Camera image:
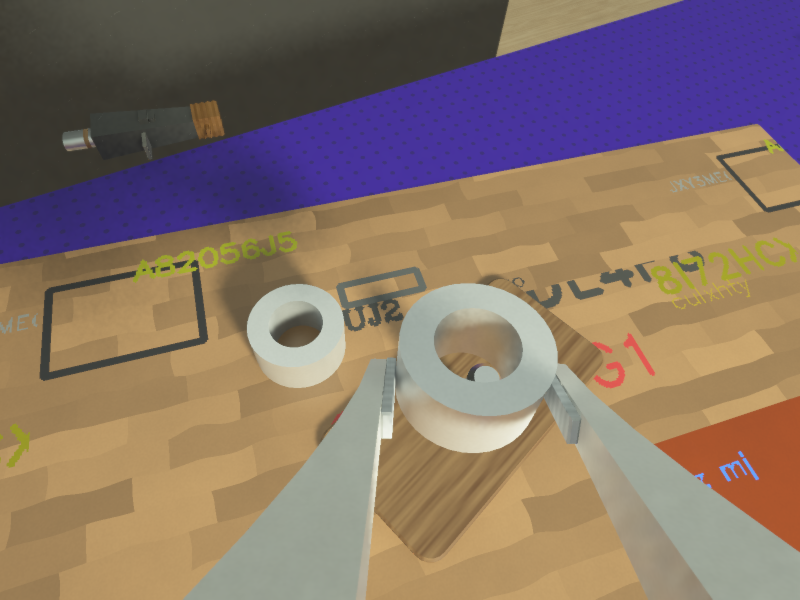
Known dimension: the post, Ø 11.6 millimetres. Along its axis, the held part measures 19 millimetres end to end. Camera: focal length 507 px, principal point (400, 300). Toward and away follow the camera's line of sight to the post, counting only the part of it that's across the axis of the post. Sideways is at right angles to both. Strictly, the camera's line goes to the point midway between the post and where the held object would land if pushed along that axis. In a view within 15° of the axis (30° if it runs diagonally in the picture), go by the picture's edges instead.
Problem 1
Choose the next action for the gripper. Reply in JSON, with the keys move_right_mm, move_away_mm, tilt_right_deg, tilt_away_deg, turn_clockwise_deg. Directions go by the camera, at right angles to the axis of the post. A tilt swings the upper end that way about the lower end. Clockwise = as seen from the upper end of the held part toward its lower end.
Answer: {"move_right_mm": 4.4, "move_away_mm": 18.6, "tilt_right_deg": 3, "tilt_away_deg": -6, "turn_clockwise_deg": 0}
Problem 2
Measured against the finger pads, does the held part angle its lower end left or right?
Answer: Left
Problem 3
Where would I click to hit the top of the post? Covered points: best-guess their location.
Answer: (486, 377)
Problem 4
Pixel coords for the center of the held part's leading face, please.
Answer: (464, 385)
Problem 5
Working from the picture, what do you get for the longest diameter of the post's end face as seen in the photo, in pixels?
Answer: 26
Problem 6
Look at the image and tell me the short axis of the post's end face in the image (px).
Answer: 22
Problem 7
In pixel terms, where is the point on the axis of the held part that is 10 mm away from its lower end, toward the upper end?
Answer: (471, 364)
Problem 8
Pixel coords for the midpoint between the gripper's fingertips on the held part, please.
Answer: (466, 370)
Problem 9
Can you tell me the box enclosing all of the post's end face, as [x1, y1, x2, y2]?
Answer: [474, 365, 499, 389]
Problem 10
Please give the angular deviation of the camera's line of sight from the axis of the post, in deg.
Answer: 27
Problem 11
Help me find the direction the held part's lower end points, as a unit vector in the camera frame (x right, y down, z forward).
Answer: [-0.06, 0.63, 0.77]
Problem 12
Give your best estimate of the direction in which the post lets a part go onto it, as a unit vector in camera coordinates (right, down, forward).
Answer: [-0.06, 0.54, 0.84]
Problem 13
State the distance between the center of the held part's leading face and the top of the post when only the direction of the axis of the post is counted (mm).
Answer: 27
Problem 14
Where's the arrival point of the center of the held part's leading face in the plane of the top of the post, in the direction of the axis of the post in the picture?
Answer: (449, 422)
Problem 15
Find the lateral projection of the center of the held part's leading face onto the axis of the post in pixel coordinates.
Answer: (507, 335)
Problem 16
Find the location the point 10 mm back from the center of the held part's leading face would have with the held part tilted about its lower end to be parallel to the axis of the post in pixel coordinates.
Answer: (472, 368)
